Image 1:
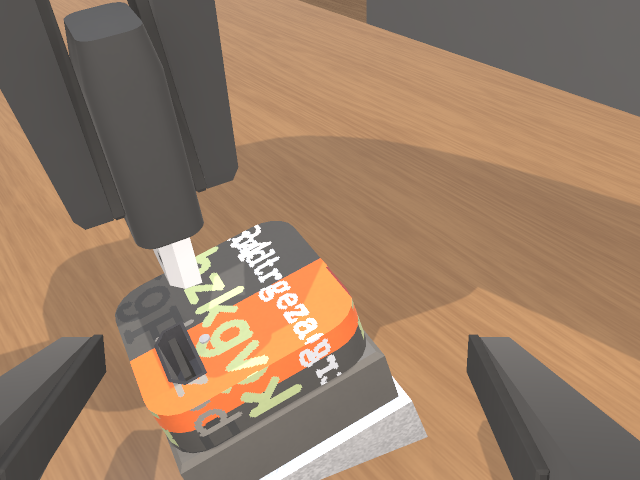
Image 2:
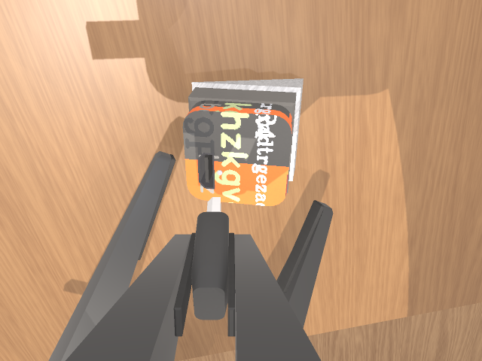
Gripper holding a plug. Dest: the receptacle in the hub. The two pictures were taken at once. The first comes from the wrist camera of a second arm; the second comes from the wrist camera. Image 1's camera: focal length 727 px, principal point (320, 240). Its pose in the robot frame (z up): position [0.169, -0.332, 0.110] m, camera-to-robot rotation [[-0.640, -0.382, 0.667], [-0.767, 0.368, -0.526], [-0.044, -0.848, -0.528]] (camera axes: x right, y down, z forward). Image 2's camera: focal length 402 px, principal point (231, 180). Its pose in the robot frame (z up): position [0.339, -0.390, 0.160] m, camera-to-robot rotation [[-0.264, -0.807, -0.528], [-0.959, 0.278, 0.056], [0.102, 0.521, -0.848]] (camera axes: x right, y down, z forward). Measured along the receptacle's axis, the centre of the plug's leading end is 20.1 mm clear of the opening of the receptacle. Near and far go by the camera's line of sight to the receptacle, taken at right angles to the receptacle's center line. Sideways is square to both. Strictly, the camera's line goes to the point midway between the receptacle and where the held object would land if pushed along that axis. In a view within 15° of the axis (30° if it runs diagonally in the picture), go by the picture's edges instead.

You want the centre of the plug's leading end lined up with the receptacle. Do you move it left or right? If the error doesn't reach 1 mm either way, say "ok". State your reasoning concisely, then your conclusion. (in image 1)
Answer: Tip at (176, 264), receptacle at (177, 354)
Gap along the axis ≈ 20.1 mm
Pushed straight in, it lands at (222, 349)
Its miss has a component of 40.9 px right
Scale that way ≈ 5.85 px/mm
Offset = 40.9 / 5.85 = 7.0 mm
So: left
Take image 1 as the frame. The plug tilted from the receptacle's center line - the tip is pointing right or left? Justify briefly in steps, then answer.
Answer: Tip at (176, 264)
30 mm back along its center line: (122, 88)
If it were straight, that would be at (86, 98)
The difference has a component of 36.4 px right
At about 7.64 px/mm, that's 36.4 / 7.64 = 4.8 mm
Its back end leans asin(4.8 / 30) = 9° that way, so its tip points left
So: left
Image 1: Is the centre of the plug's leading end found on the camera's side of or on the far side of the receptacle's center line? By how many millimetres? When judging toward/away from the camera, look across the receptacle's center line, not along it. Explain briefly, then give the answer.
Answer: Image 1: tip at (176, 264), receptacle at (177, 354)
Image 2: tip at (214, 212), receptacle at (206, 171)
Let g be the gap along the axis, d the offset away from image 1's camera, and s the offset to the right in image 1
s ≈ 7.0 mm
In image 1 it looks 12.2 mm out along the axis: 0.77 g + 0.64 d - 0.02 s = 12.2
In image 2 it looks 12.2 mm out along the axis: 0.54 g - 0.77 d - 0.35 s = 12.2
Solving: g = 20.1 mm, d = -4.9 mm
So: 4.9 mm to the camera's side
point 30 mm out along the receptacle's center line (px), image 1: (99, 224)
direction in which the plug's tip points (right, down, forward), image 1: [0.12, 0.80, 0.59]
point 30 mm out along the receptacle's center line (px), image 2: (186, 217)
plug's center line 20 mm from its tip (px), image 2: (212, 253)
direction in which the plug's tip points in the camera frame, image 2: [0.00, -0.56, 0.83]
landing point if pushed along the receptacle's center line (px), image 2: (224, 182)
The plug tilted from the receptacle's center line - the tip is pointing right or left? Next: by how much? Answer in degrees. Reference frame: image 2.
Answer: 9 degrees left
